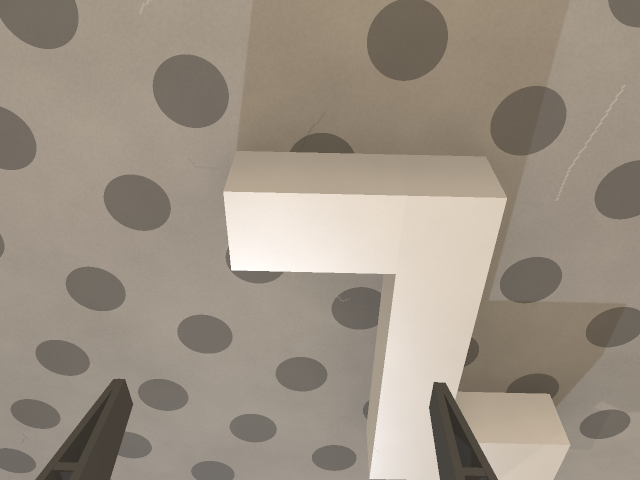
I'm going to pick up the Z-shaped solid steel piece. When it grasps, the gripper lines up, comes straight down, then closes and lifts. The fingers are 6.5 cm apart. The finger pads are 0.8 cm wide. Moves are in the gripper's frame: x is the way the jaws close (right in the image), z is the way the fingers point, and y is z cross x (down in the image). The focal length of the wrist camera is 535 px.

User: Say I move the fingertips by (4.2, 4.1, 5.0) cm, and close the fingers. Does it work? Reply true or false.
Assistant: true

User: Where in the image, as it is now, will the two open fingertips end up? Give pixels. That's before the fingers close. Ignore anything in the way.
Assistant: (324, 352) and (519, 354)
